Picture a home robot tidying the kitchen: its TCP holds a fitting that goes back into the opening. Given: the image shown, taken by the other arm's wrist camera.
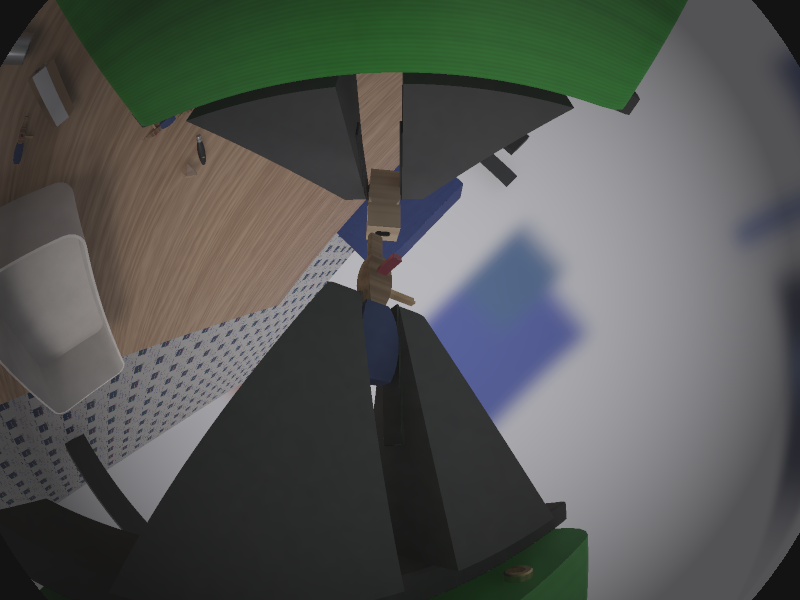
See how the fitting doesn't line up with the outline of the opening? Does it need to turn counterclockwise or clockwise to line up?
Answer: counterclockwise
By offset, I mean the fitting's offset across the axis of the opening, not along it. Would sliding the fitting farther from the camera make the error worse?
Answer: No
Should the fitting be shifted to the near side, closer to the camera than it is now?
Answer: No
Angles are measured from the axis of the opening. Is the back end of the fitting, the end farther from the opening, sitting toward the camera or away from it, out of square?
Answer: Toward the camera
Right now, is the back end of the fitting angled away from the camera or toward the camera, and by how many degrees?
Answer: Toward the camera, 14 degrees
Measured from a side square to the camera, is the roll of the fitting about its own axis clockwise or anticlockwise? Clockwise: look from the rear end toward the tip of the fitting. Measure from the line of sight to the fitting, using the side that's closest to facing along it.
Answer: clockwise
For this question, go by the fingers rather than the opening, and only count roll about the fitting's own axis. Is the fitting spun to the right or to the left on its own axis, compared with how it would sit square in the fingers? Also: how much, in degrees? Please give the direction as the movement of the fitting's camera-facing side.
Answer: Unclear from this view: probably between 24 deg left and 8 deg right. A closer look or another angle would help.
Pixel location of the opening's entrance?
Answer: (382, 233)
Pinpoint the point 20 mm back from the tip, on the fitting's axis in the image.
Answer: (373, 307)
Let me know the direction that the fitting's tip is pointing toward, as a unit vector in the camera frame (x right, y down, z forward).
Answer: [-0.04, -0.84, 0.54]
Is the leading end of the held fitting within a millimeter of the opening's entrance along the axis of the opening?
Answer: no
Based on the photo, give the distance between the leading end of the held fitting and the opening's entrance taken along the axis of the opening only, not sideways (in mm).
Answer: 7.3
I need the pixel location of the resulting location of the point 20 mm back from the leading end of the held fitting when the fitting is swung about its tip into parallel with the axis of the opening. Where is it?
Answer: (373, 316)
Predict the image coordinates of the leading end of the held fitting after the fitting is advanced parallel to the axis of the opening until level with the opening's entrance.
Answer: (376, 212)
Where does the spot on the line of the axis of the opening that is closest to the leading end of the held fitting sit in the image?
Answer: (382, 256)
